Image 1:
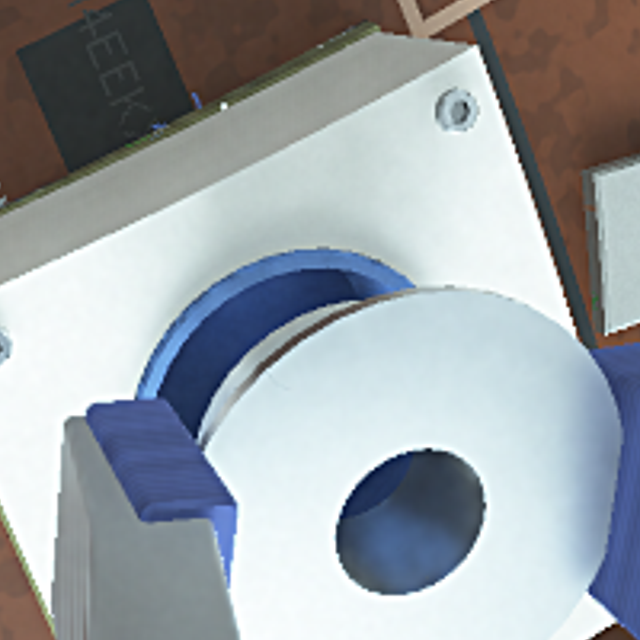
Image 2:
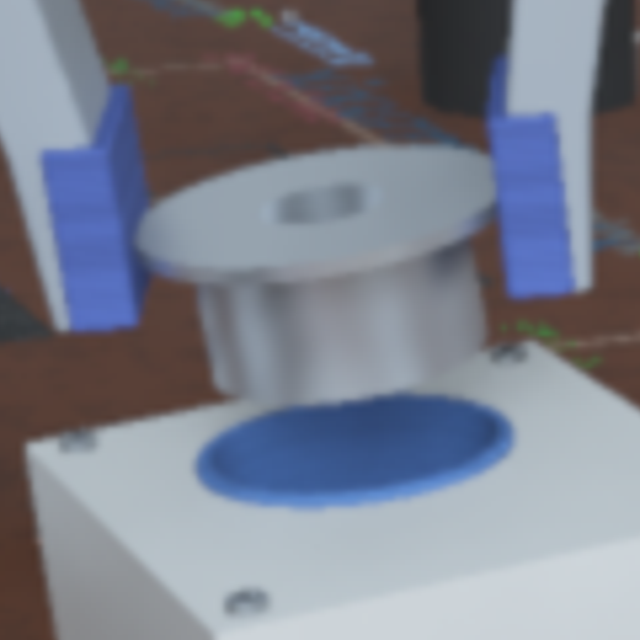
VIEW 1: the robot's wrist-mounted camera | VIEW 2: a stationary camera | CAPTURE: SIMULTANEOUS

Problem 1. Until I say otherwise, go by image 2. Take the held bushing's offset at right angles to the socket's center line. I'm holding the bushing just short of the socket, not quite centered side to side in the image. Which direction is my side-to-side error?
Rightward.

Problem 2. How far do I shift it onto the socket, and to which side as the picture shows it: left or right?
1.0 mm to the left

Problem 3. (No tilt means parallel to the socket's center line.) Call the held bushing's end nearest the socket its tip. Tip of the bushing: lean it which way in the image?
Left

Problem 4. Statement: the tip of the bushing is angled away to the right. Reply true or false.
true
